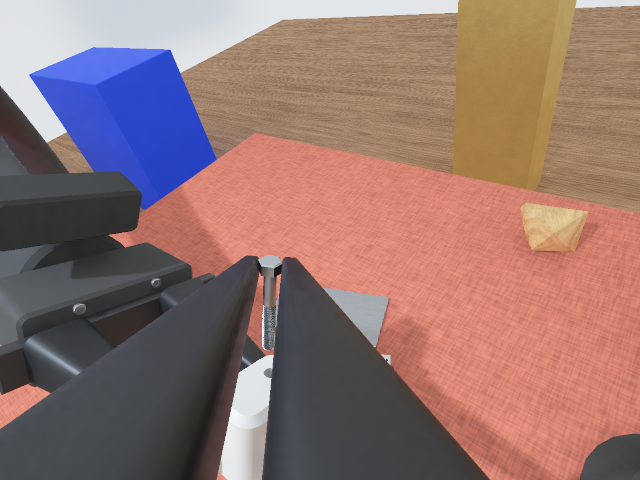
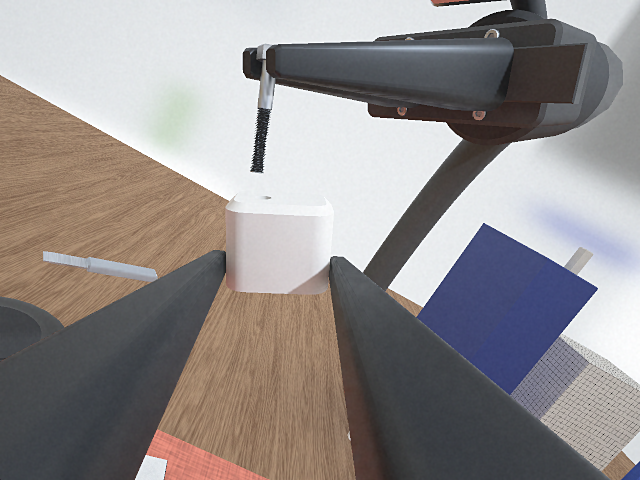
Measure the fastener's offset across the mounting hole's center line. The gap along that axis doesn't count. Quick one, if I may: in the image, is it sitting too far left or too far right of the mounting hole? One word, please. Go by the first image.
left
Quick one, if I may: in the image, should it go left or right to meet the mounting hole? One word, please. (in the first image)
right
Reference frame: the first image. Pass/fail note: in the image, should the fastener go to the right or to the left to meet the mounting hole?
To the right
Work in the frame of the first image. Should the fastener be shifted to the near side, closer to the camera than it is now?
Yes
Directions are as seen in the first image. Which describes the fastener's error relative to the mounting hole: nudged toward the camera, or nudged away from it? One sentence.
It's nudged away from the camera.
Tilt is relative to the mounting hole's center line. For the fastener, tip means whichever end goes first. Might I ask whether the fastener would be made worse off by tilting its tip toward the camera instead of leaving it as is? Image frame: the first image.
No
